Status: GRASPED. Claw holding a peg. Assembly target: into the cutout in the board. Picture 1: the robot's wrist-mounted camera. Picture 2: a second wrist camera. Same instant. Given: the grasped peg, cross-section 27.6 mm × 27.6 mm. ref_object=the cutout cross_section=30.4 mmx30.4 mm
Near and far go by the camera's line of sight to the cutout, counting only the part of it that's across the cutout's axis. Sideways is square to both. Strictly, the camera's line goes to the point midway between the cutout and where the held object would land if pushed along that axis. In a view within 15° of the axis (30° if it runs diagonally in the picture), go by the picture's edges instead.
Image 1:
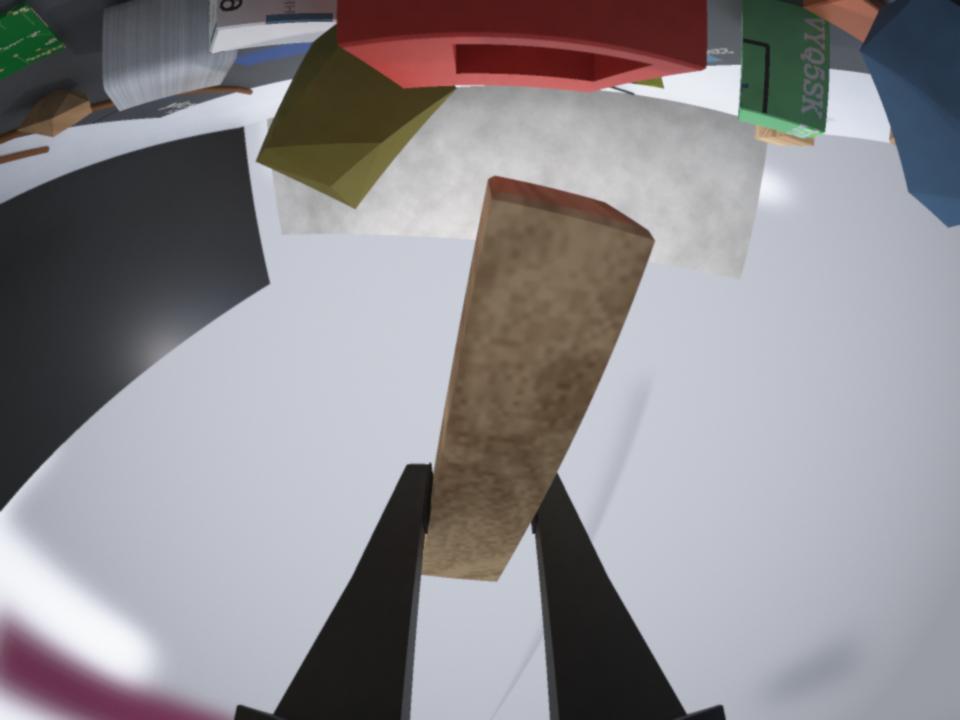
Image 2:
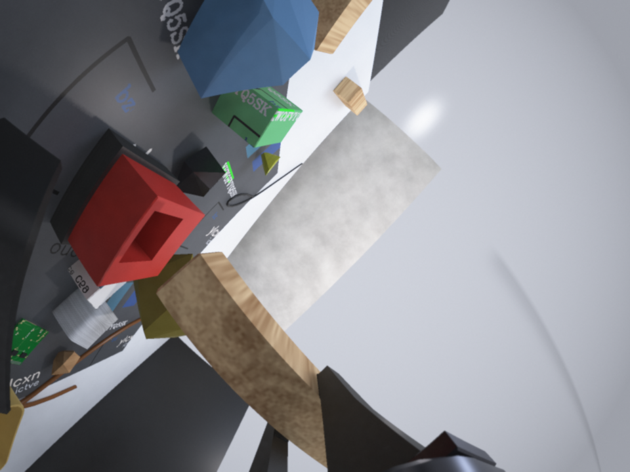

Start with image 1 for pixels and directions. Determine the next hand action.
Swing the peg's back end 11° to the right and 2° further from the camera, pivoting on its tip. Roll it 2° clockwise, as seen from its back end. Move the peg 5.2 mm to the left and 1.8 mm further from the camera. Then push it straight in.
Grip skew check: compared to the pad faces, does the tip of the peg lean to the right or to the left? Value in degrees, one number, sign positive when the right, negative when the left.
11
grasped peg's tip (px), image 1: (563, 197)
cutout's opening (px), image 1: (539, 64)
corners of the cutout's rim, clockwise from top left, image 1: (452, 44), (654, 64), (593, 81), (456, 73)
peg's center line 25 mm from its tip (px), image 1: (531, 312)
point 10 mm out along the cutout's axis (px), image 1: (538, 114)
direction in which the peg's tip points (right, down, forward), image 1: [0.19, -0.82, -0.54]
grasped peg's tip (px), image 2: (189, 269)
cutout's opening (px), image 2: (152, 239)
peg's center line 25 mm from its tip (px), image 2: (222, 314)
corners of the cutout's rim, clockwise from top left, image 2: (154, 210), (183, 218), (151, 260), (118, 263)
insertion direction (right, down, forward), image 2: [-0.75, -0.67, -0.03]
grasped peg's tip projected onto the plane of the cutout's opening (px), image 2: (154, 231)
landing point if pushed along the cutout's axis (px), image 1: (569, 64)
